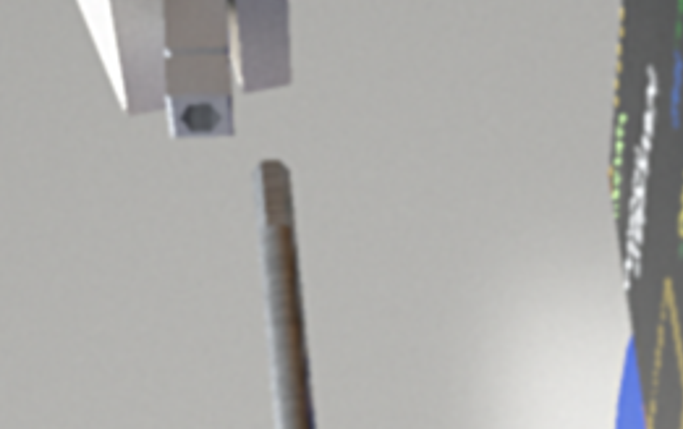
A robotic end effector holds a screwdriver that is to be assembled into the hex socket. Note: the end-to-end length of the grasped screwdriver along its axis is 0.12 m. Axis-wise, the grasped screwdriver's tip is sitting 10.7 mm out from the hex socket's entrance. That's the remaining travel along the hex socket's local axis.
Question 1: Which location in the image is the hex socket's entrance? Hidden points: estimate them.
[200, 117]
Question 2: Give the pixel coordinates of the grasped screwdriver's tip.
[270, 170]
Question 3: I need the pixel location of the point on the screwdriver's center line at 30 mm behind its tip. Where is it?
[291, 381]
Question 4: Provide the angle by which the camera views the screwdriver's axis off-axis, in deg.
47 degrees
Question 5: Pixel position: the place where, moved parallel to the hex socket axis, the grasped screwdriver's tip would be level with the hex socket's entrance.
[266, 101]
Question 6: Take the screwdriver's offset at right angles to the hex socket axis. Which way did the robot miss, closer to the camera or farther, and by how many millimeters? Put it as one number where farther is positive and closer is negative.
-2.6 mm
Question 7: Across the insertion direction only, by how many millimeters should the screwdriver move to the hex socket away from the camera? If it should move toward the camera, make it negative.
+2.6 mm
